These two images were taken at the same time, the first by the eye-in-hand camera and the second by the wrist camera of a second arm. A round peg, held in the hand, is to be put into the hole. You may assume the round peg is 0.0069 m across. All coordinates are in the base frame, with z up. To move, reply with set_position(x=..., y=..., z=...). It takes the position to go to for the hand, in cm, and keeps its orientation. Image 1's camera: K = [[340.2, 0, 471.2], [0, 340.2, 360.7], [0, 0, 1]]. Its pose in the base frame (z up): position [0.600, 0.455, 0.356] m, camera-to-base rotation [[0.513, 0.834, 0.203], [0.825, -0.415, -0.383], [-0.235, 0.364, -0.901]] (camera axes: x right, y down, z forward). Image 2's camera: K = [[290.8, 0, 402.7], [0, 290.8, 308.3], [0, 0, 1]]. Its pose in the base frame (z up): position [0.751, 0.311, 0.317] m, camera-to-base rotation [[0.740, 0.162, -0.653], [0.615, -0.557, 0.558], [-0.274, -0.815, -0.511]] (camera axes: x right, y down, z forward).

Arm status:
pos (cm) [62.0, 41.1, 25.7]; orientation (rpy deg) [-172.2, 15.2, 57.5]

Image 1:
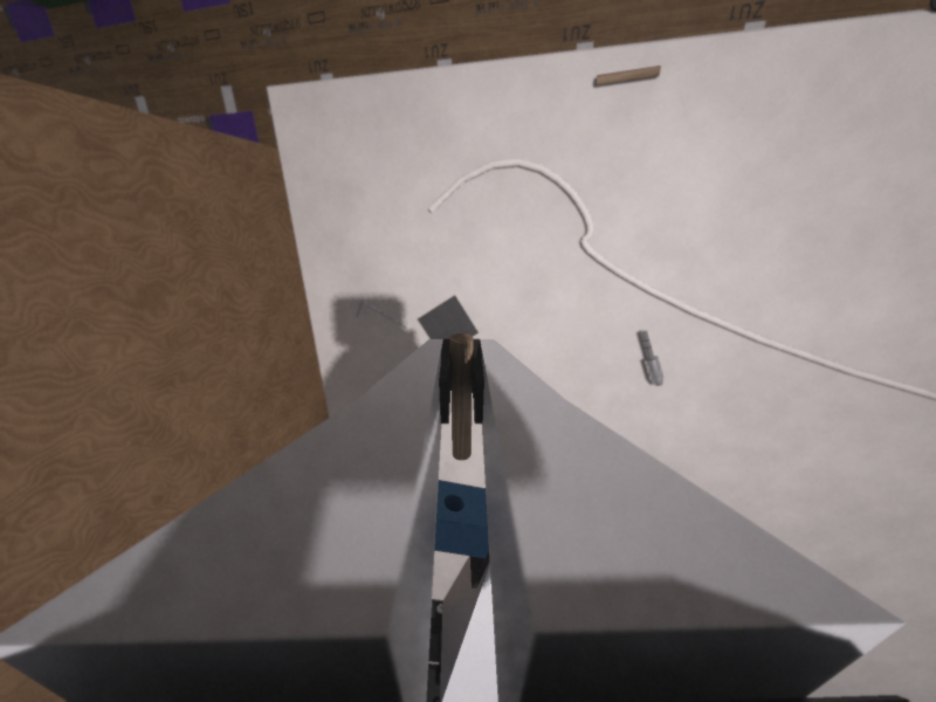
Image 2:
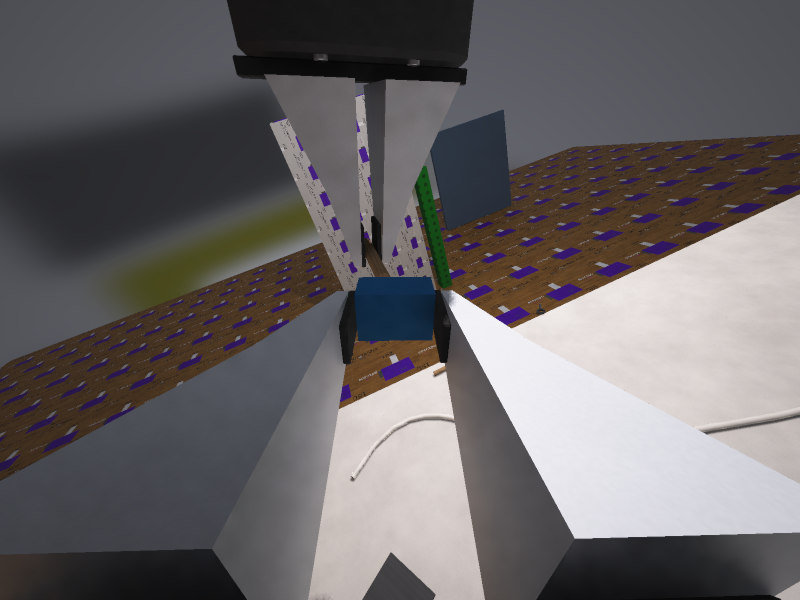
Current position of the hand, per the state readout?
[62.0, 41.1, 25.7]

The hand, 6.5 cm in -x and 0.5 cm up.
set_position(x=55.5, y=41.1, z=26.2)

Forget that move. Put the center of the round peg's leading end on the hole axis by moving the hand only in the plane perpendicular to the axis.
set_position(x=62.3, y=41.3, z=25.8)
